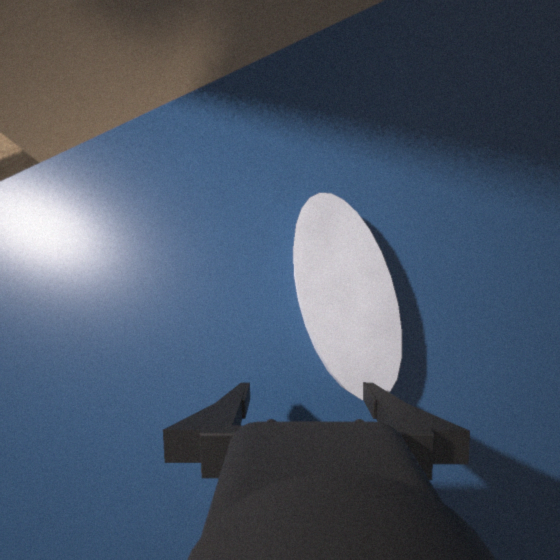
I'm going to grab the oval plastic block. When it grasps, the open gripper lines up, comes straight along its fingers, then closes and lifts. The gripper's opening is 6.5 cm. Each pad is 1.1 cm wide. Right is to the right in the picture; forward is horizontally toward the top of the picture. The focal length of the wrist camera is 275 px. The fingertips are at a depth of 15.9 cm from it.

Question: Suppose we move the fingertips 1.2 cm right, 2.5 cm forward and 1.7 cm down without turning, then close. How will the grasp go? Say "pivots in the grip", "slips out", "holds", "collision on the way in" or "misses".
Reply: collision on the way in

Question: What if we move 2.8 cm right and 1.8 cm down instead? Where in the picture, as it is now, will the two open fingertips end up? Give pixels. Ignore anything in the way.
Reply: (297, 387) and (400, 387)

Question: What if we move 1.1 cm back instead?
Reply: (249, 410) and (364, 411)

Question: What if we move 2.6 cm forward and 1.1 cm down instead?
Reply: (253, 344) and (355, 344)

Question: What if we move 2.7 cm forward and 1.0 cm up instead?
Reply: (249, 342) and (363, 341)

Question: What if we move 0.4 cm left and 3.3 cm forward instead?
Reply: (245, 332) and (351, 332)

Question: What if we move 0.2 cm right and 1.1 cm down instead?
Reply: (255, 388) and (360, 388)
